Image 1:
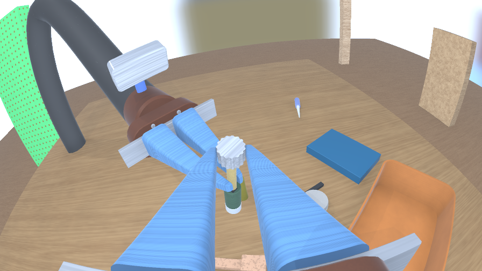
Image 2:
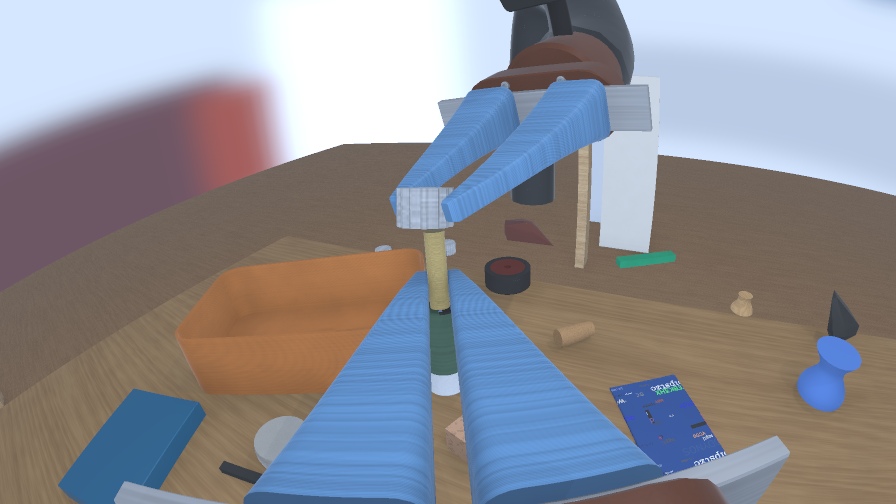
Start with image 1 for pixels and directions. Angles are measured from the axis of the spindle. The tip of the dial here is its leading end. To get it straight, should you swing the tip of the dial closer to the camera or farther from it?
closer
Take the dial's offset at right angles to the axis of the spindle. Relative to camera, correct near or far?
Near
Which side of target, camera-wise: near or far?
Far.
